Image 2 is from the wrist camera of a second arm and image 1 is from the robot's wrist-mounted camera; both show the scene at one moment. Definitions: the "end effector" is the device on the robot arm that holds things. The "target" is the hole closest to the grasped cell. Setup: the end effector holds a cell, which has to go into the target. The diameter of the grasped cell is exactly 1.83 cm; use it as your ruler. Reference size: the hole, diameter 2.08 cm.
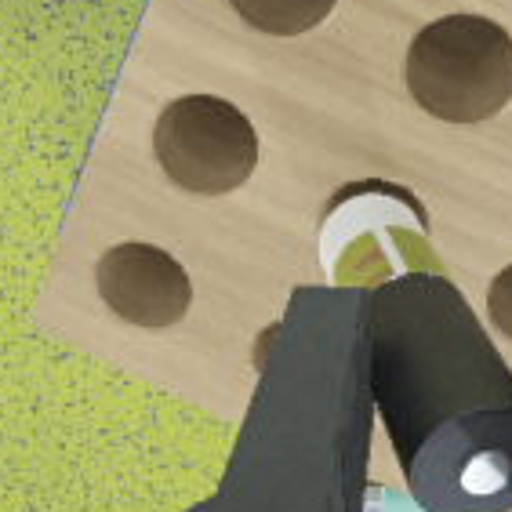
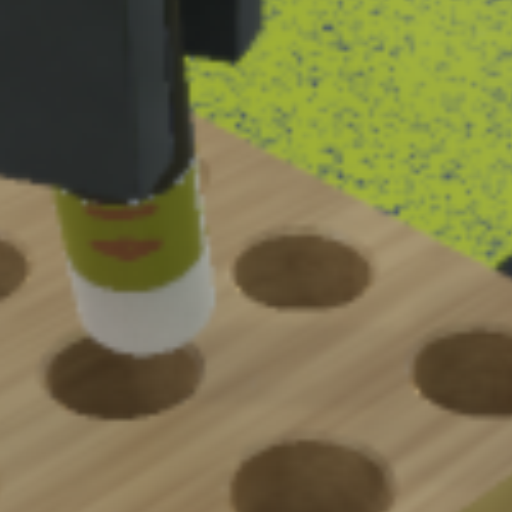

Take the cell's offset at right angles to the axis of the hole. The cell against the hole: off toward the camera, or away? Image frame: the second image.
toward the camera
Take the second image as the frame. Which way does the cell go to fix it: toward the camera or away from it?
Away from the camera, 1.7 mm.
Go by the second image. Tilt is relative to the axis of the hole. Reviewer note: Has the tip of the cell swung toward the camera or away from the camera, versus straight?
The tip has swung 16° away from the camera.
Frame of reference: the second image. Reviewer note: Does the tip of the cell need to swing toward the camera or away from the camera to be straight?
The tip needs to swing 16° toward the camera.
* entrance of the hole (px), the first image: [374, 230]
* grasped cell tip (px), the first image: [369, 241]
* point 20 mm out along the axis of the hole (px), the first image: [365, 284]
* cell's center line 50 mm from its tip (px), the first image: [448, 400]
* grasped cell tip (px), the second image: [146, 302]
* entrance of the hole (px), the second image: [122, 368]
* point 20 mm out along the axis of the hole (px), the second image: [113, 247]
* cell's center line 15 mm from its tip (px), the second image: [134, 229]
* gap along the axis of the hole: 12.1 mm
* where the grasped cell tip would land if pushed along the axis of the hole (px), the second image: [150, 374]
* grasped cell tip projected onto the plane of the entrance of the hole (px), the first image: [374, 210]
